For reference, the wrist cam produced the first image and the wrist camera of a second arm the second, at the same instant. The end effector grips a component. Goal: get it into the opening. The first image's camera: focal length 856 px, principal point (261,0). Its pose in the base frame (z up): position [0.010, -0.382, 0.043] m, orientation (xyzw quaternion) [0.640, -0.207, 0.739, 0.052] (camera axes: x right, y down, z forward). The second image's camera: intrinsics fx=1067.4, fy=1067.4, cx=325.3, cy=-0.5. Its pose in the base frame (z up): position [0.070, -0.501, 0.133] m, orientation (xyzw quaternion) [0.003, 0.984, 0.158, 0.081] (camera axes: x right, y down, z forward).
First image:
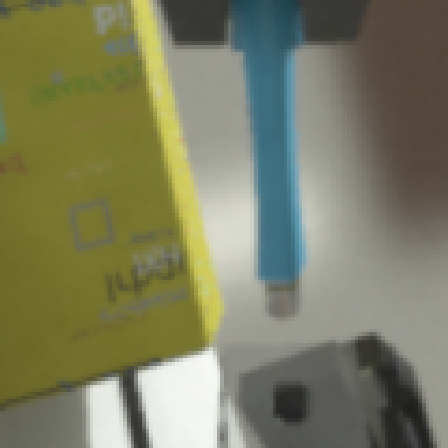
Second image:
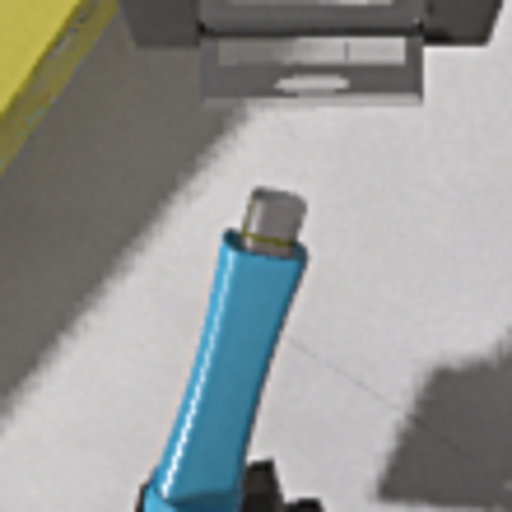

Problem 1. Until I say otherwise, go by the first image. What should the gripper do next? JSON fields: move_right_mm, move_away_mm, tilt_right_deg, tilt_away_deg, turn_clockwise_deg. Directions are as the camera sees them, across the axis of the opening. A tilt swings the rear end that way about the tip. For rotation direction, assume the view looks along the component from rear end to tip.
{"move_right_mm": 0.3, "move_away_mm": -3.1, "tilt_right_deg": 2, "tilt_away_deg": -16, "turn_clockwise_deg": -13}
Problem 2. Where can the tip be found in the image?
(284,308)
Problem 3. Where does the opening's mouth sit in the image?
(290,401)
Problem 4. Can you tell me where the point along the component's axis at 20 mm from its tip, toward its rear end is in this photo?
(274,140)
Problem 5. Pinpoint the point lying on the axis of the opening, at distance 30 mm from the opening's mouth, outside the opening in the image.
(283,182)
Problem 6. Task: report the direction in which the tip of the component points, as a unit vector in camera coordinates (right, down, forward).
[0.06, 0.99, 0.08]
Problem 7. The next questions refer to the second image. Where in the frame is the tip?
(280,197)
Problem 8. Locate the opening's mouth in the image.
(312,83)
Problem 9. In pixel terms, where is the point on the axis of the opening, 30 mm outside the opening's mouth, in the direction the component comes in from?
(315,390)
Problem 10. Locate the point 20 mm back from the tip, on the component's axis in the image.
(225,387)
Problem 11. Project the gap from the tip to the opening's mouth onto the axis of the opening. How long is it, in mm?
10.9 mm
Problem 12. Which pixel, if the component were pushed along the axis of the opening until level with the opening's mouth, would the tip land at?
(278,83)
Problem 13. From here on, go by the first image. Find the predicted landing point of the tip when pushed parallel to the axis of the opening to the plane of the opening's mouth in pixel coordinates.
(287,381)
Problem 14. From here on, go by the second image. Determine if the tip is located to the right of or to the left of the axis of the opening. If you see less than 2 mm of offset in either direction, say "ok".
left
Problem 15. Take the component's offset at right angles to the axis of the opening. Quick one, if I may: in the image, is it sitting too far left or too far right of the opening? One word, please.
left
